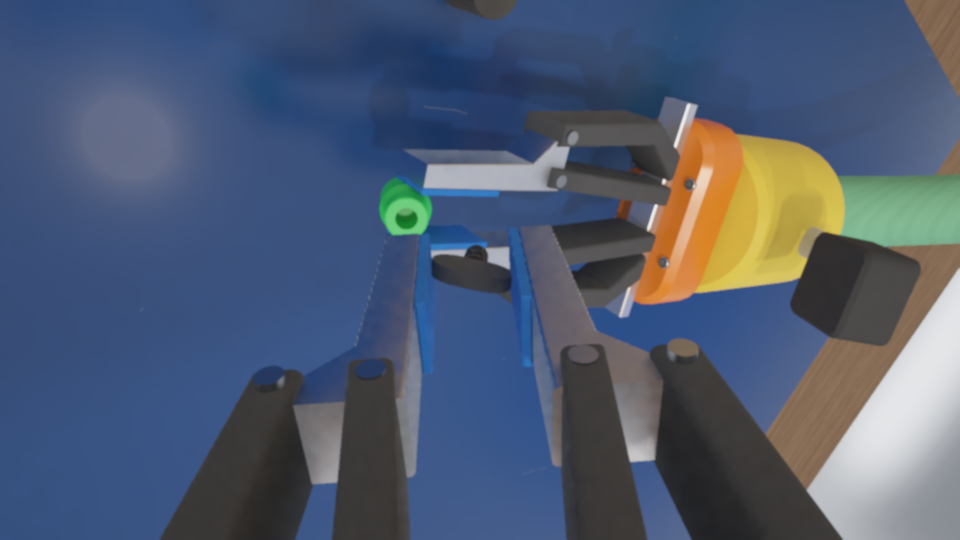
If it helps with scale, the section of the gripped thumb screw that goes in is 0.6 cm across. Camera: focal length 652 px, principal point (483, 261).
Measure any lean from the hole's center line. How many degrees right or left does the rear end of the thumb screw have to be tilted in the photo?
10° right.

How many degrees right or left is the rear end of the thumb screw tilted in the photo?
10° left.

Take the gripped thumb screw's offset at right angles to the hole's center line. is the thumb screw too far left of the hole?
no

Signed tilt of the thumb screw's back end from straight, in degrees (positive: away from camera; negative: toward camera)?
-8°

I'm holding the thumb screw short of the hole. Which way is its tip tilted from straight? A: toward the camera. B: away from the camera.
B

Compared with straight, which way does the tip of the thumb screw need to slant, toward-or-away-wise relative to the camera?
Toward the camera
